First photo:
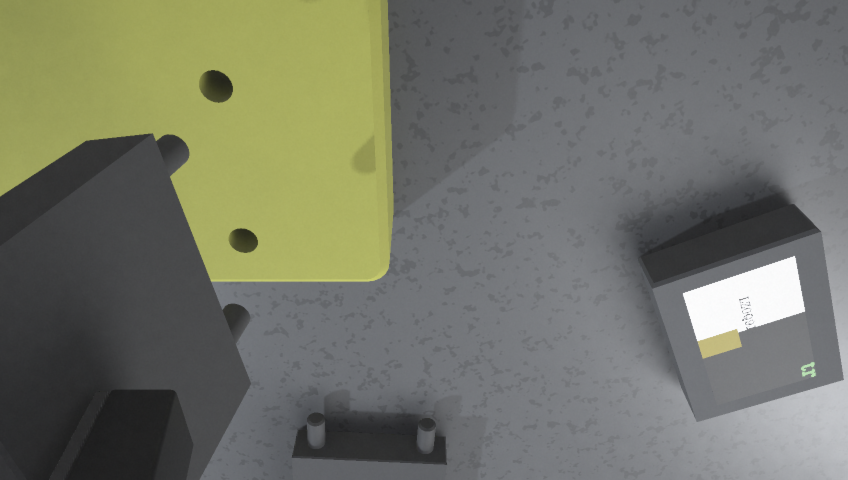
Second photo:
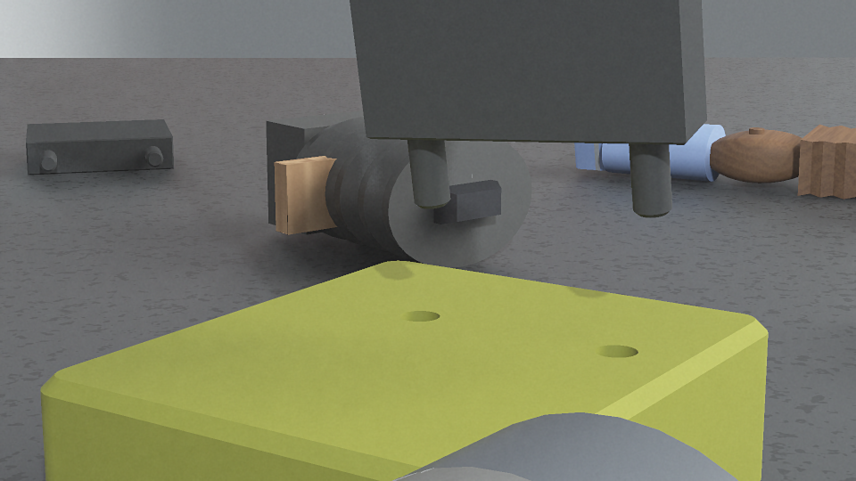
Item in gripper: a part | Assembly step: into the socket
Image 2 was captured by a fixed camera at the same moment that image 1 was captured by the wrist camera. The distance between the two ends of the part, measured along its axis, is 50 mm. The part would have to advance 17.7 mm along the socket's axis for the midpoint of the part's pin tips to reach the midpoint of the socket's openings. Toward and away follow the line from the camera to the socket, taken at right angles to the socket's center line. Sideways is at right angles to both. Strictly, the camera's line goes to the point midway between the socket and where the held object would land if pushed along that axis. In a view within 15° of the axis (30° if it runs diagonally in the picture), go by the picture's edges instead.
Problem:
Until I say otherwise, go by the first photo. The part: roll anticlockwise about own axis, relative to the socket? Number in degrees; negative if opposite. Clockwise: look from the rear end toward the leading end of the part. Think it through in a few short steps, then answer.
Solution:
Across its leading end, its midline runs from (169, 133) to (242, 323)
Matched to the socket, that would run from (188, 132) to (226, 323)
So it's rolled about 10° anticlockwise
Answer: 10
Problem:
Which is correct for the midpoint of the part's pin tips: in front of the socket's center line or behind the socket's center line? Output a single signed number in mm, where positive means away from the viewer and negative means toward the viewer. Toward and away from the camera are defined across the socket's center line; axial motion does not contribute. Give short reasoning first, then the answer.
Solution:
The first photo: leading end at (208, 236), socket at (230, 169)
The second photo: leading end at (539, 208), socket at (514, 333)
Let g be the gap along the axis, d the offset away from the first photo's camera, and s the offset to the right in the first photo
s ≈ 2.2 mm
In the first photo it looks 11.3 mm out along the axis: 0.51 g + 0.86 d - 0.01 s = 11.3
In the second photo it looks 16.5 mm out along the axis: 0.96 g - 0.25 d + 0.12 s = 16.5
Solving: g = 17.6 mm, d = 2.7 mm
Answer: 2.7
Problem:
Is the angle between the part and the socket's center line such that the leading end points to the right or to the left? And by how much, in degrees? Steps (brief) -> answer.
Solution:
Leading end at (208, 236)
30 mm back along its center line: (104, 359)
If it were straight, that would be at (141, 365)
The difference has a component of 35.3 px to the left
At about 8.5 px/mm, that's 35.3 / 8.5 = 4.2 mm
Its rear end leans asin(4.2 / 30) = 8° that way, so its leading end points to the right
Answer: 8° right
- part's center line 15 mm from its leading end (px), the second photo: (530, 99)
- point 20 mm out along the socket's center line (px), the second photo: (515, 189)
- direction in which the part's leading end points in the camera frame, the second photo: [0.10, 0.94, 0.33]
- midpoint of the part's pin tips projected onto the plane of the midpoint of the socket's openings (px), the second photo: (537, 336)
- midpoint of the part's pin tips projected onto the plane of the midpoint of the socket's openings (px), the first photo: (235, 186)
